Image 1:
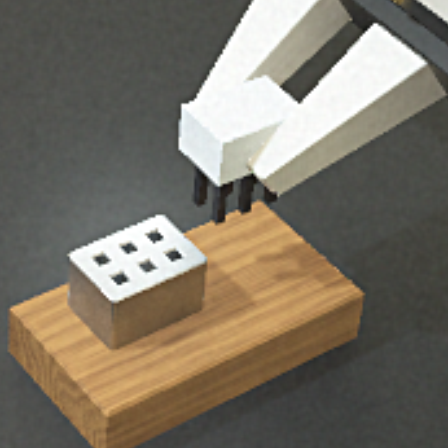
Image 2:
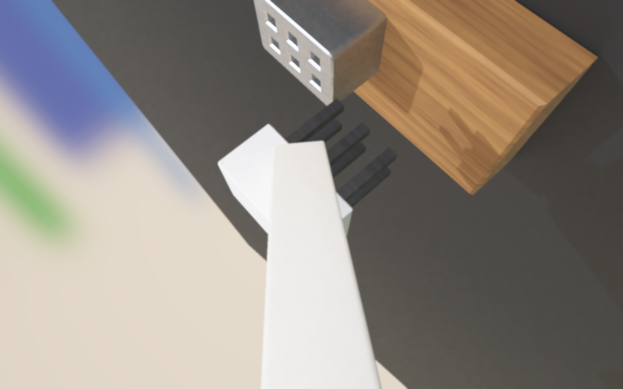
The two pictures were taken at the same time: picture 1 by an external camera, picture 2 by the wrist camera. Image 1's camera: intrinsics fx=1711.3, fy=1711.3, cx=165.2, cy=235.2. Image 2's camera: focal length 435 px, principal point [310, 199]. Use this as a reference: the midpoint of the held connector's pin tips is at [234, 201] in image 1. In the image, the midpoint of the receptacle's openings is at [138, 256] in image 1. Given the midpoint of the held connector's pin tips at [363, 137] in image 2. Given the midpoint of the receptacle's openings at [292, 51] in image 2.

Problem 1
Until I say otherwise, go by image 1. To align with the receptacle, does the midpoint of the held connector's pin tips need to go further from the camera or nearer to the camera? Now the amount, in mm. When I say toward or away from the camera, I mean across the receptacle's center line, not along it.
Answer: 19 mm nearer
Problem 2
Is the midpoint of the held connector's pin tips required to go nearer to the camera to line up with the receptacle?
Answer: Yes
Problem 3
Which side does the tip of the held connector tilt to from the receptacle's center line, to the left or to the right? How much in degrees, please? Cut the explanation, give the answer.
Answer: 0°
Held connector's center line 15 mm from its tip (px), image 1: [239, 154]
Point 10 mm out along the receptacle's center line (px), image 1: [140, 225]
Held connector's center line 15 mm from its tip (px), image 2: [313, 178]
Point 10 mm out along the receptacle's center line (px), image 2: [261, 74]
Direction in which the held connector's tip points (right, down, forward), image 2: [0.75, -0.62, 0.22]
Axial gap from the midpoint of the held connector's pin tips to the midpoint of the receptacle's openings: 4 mm
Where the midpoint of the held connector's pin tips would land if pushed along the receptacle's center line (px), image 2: [377, 126]
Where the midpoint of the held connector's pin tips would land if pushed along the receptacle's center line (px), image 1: [233, 214]
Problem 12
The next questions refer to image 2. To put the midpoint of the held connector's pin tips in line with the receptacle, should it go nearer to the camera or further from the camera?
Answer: Further
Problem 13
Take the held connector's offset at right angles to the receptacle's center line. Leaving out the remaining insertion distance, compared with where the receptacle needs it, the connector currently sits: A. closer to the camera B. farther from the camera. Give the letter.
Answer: A
